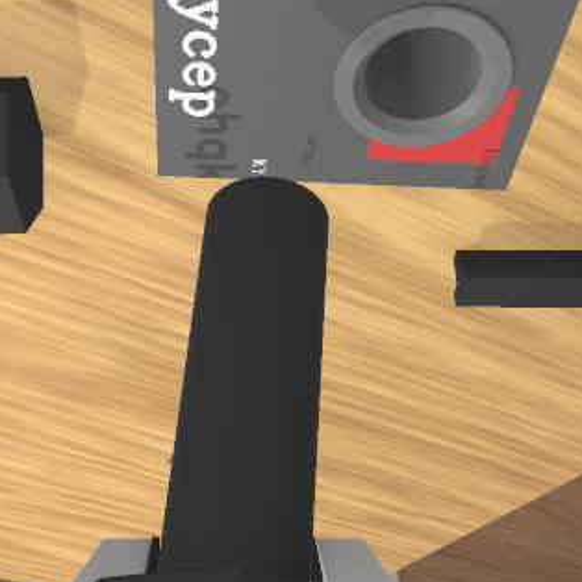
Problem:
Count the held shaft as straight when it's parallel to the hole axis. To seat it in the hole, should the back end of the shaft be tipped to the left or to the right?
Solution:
right
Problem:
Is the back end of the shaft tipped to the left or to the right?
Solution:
left
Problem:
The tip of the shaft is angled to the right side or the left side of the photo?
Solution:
It is angled to the right side.
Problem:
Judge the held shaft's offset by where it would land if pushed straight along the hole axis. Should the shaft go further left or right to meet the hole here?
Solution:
right
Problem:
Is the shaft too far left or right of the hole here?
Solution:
left
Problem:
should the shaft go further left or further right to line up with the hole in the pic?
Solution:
further right
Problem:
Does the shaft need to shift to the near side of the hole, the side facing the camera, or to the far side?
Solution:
near
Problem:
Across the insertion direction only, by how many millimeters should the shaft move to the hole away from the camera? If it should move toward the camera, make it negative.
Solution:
-0.9 mm
